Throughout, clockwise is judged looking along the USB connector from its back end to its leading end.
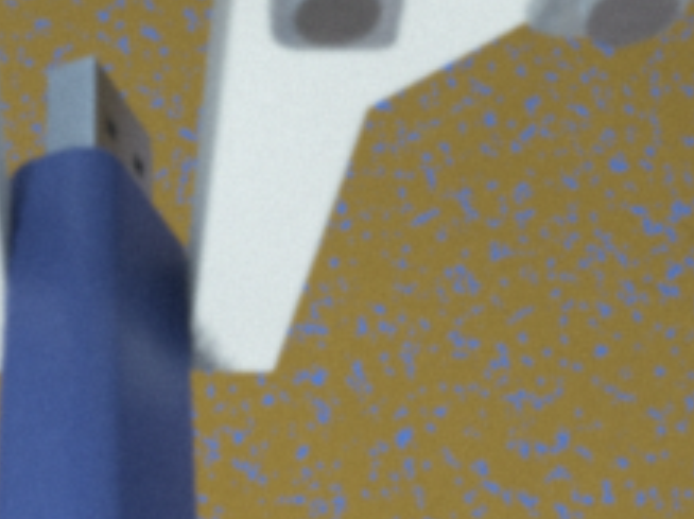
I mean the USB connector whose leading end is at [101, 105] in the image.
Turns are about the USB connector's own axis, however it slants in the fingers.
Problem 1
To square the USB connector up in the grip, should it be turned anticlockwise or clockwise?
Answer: clockwise
